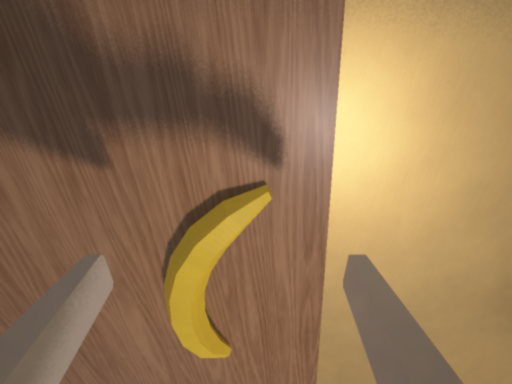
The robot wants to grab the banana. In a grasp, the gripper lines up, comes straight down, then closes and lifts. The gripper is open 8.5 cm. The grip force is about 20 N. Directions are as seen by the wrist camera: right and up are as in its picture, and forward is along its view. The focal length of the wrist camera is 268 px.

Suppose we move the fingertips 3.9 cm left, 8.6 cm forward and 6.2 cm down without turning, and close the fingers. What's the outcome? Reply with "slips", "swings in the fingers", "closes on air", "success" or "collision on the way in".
closes on air

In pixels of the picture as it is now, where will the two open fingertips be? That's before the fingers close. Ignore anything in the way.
(121, 324) and (246, 324)

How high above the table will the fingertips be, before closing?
2.6 cm

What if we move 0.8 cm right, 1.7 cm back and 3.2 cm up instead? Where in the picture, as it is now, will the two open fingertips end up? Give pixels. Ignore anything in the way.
(104, 177) and (393, 177)

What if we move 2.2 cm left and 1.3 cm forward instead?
(73, 259) and (281, 259)
